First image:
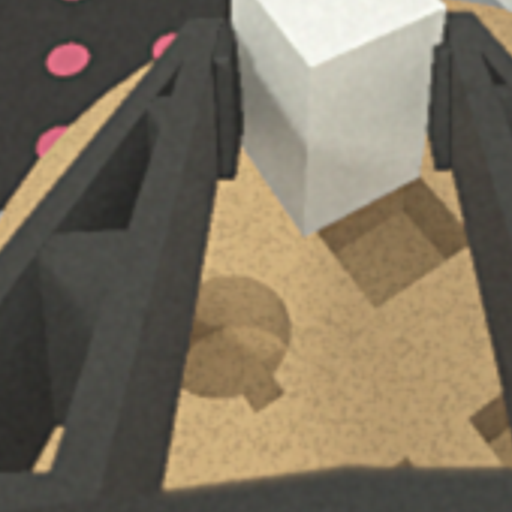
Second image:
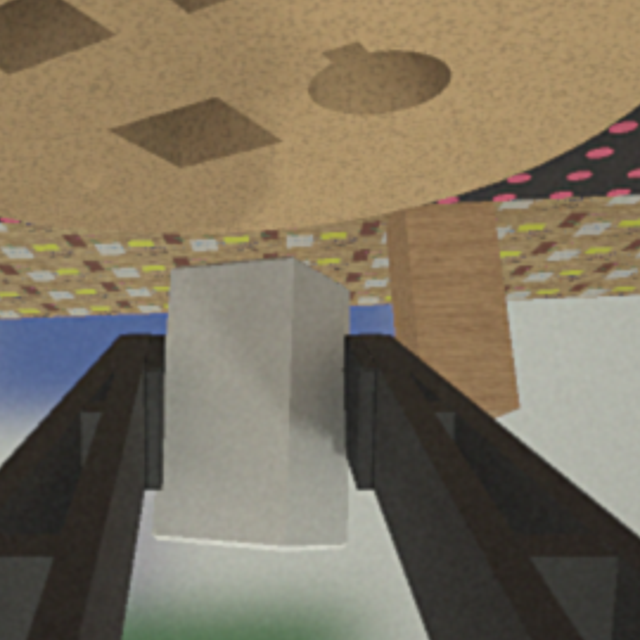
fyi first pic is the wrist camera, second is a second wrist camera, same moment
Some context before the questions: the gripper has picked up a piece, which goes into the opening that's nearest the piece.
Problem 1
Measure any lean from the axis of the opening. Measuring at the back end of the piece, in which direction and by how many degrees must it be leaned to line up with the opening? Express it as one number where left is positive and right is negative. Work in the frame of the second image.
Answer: -5°
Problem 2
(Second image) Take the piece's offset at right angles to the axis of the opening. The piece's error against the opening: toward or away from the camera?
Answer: Toward
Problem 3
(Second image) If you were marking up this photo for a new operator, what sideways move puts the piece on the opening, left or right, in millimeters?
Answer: Left, 9.5 mm
